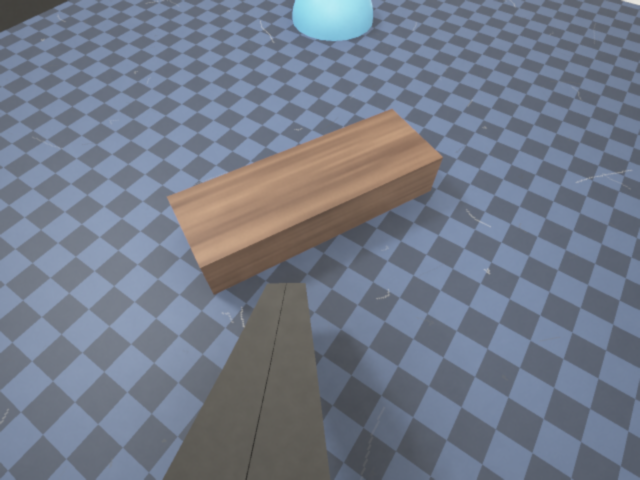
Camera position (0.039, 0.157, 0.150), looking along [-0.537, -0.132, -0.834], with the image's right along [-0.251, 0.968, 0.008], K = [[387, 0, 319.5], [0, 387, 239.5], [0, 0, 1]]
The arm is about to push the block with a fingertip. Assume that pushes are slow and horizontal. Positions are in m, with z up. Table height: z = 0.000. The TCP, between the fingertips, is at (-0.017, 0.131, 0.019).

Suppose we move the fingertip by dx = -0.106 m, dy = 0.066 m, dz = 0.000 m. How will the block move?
It slides along with almost no turn.

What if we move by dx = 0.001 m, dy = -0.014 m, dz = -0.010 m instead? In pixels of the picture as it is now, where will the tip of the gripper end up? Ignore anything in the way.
(253, 302)

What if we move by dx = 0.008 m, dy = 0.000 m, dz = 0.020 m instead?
(275, 294)
